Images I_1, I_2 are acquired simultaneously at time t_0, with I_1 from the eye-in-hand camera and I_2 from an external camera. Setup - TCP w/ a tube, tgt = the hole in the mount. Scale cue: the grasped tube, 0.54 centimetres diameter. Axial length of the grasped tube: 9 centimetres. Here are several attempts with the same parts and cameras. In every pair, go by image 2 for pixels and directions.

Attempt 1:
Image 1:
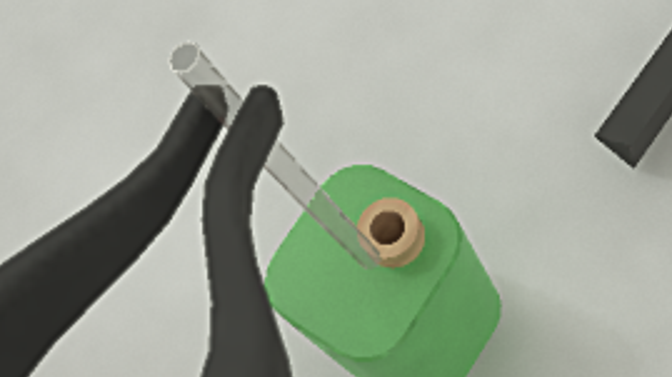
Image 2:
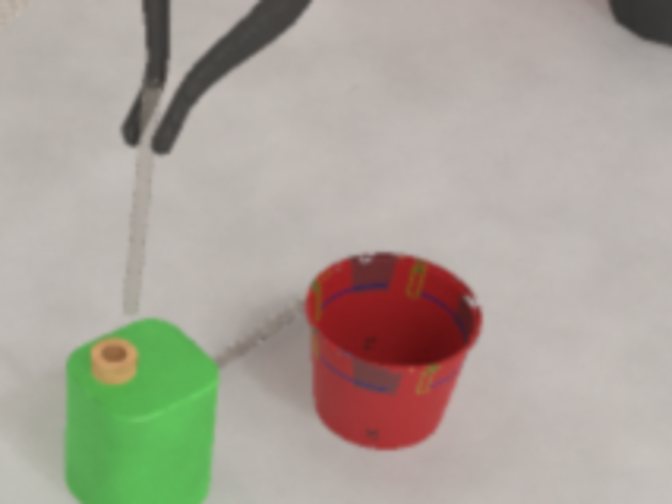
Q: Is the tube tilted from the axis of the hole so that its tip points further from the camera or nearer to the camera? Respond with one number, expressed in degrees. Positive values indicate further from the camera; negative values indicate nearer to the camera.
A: 0

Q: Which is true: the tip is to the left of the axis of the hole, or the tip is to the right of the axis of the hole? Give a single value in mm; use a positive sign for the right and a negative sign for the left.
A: 4.8
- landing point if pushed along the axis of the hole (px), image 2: [129, 333]

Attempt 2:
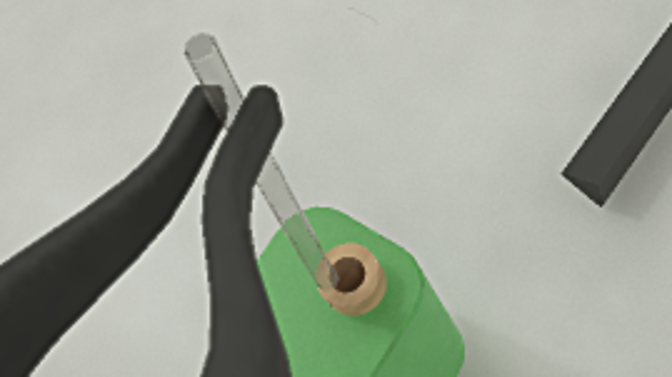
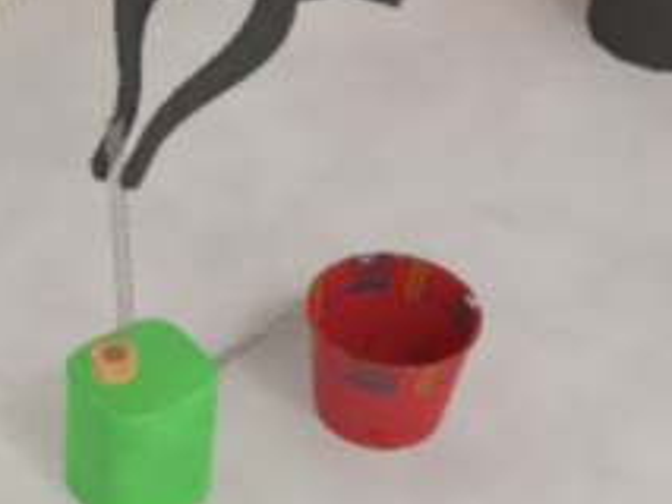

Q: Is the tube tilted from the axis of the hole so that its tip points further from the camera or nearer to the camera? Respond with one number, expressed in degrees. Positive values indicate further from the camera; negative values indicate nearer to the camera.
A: 2

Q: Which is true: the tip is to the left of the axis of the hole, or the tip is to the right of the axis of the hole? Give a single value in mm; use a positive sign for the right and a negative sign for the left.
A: 4.1
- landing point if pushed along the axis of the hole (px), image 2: [126, 351]

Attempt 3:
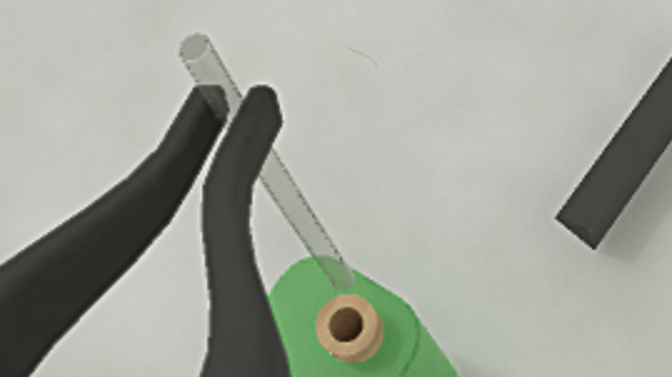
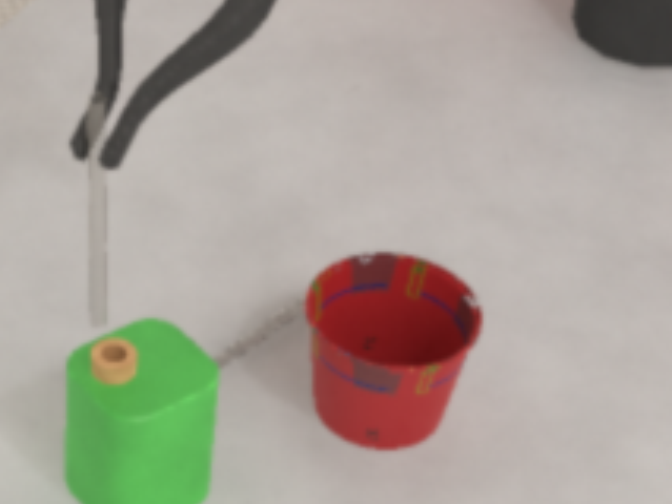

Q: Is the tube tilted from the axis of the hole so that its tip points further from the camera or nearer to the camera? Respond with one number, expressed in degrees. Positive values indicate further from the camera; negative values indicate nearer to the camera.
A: 3

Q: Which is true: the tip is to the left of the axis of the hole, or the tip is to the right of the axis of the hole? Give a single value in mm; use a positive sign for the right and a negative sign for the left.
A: -5.5
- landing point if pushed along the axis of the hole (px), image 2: [97, 360]

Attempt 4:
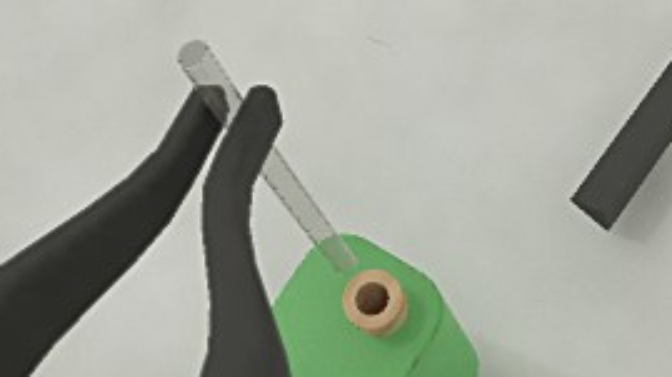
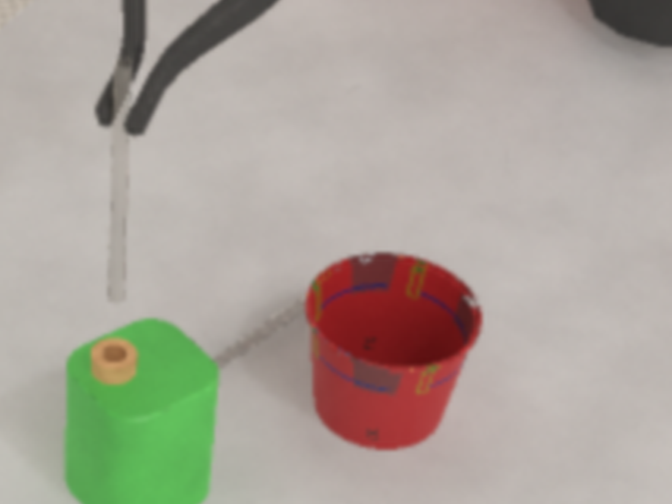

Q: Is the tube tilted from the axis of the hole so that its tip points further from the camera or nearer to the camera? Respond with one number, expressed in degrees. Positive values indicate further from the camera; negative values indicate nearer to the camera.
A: 0

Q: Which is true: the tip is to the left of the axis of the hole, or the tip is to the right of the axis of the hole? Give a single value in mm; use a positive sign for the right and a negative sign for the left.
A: 0.0
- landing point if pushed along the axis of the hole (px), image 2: [114, 353]
